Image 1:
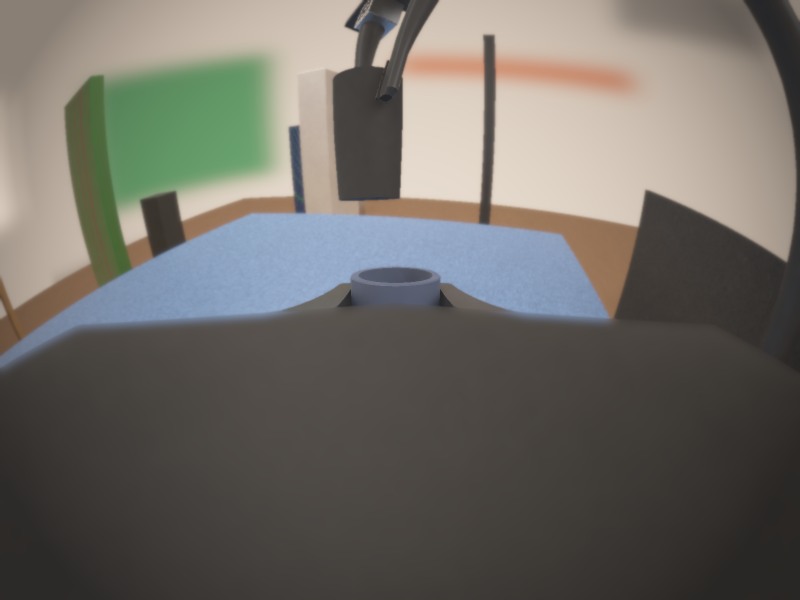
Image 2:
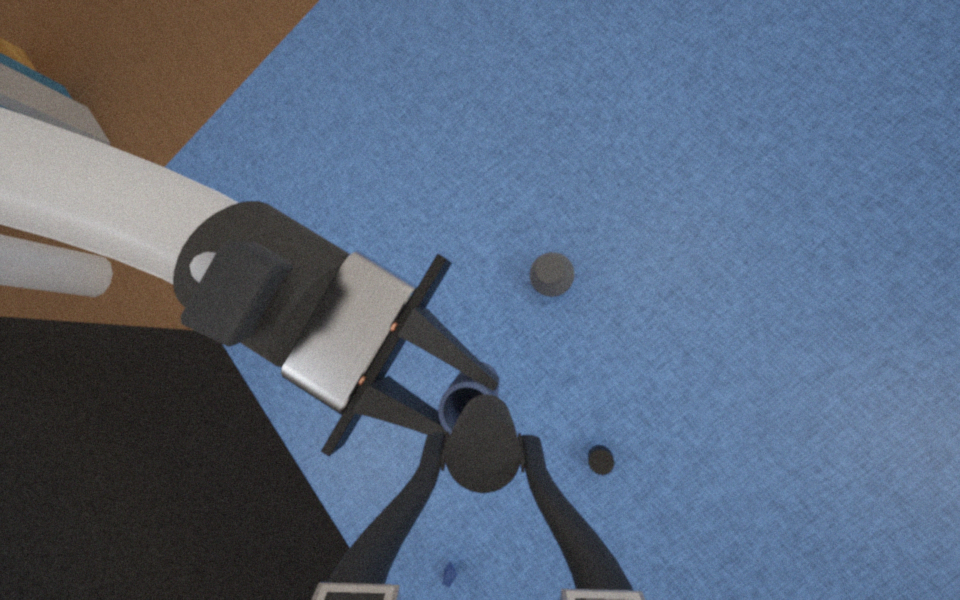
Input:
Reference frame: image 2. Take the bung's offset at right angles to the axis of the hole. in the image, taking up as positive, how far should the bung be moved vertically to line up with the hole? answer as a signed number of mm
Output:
-3.9 mm
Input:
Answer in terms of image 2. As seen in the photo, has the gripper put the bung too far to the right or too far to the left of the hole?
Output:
It has put it too far to the right.
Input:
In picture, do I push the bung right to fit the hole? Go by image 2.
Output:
No
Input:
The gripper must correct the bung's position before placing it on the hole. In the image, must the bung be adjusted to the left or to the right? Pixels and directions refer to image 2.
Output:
To the left
